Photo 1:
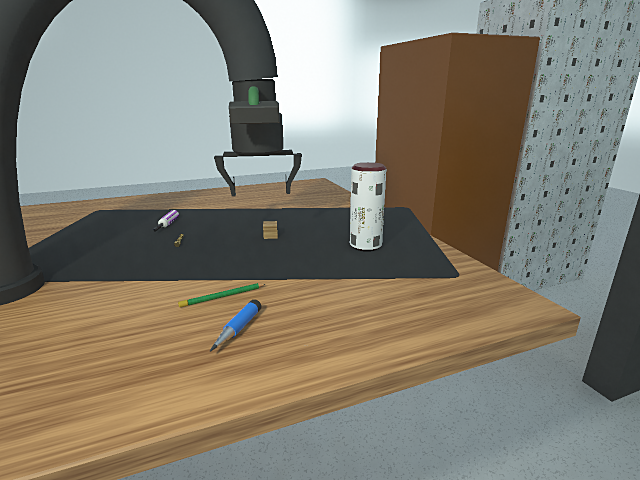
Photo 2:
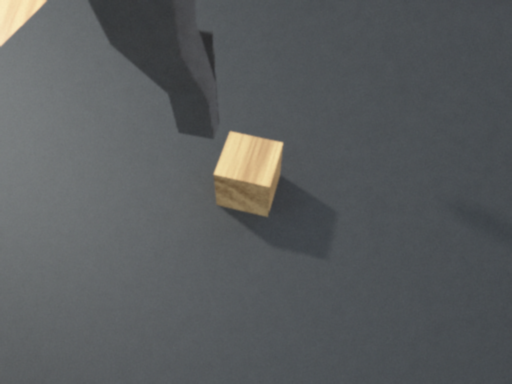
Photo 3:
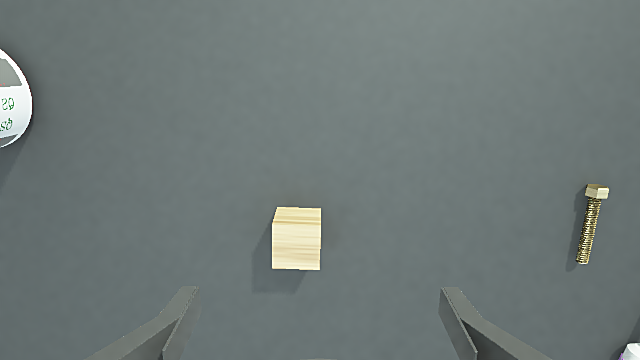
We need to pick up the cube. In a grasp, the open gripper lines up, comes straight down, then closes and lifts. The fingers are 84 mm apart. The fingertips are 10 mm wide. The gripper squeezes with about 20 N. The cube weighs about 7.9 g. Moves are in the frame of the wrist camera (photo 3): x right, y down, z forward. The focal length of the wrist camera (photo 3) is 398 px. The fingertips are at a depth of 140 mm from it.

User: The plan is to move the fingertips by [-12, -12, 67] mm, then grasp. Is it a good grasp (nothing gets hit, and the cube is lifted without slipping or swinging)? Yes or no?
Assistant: Yes

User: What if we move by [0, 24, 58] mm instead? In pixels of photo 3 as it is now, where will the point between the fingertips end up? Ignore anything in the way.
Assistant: [319, 312]

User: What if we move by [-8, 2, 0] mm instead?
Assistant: [297, 305]

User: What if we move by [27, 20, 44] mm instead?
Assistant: [378, 315]

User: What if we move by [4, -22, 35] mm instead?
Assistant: [329, 224]

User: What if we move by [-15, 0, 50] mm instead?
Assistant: [288, 268]

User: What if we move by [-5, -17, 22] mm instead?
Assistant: [308, 242]

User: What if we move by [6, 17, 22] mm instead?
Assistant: [333, 324]
